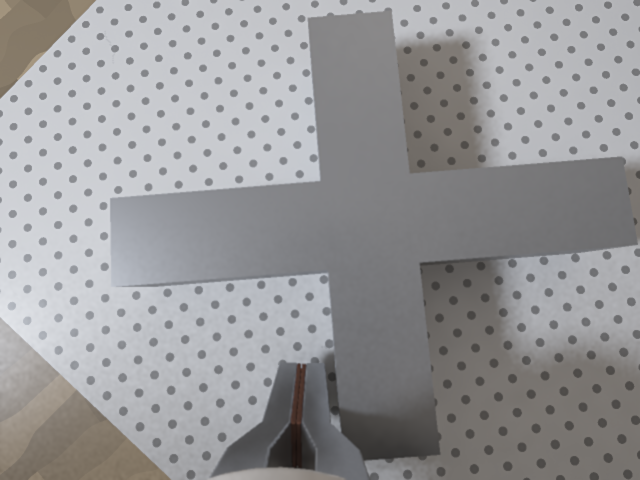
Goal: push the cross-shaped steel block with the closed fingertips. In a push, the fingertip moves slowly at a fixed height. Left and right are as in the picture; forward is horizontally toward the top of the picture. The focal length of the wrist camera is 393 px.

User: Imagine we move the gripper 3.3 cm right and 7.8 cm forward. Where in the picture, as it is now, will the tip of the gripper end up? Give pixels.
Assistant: [395, 161]

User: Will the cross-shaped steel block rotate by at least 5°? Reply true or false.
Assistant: false

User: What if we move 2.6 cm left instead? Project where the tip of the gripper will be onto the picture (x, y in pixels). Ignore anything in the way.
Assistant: [225, 385]

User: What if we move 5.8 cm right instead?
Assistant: [475, 386]
